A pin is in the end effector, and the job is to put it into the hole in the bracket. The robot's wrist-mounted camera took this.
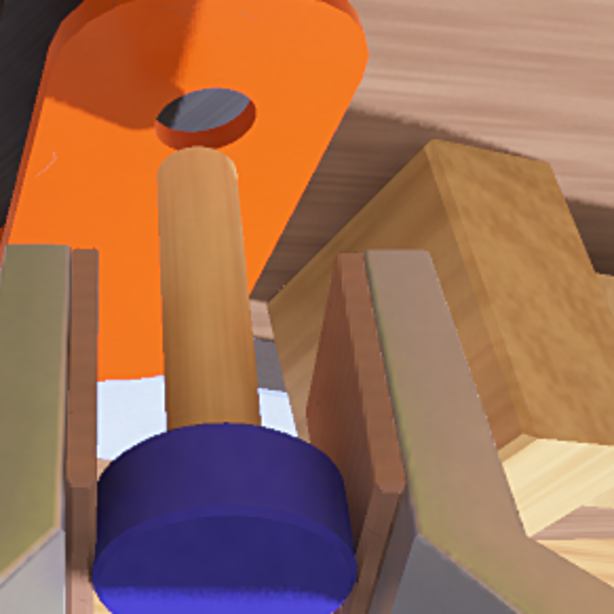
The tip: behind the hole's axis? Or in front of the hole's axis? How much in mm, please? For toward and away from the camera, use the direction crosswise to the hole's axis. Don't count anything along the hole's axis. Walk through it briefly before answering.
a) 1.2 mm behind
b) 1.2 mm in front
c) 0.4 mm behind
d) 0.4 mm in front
Tip at (196, 172), hole at (205, 121)
Gap along the axis ≈ 6.5 mm
Pushed straight in, it lands at (184, 118)
Its miss has a component of 7.1 px toward the viewer
Scale that way ≈ 6.16 px/mm
Offset = 7.1 / 6.16 = 1.2 mm
=> b
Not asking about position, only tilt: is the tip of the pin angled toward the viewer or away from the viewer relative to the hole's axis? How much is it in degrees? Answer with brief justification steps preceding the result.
If it were straight, the pin would be seen about 55° from end-on
It's seen about 44° from end-on
Its tail end leans 55 - 44 = 11° toward the viewer, so its tip points away from the viewer
=> 11° away
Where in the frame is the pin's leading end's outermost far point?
(201, 195)
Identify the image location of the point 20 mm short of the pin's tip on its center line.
(207, 337)
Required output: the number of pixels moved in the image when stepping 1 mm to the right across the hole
10.2
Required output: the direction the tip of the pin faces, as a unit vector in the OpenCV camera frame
[0.01, -0.66, 0.75]
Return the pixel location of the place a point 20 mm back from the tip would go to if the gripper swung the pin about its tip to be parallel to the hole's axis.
(236, 360)
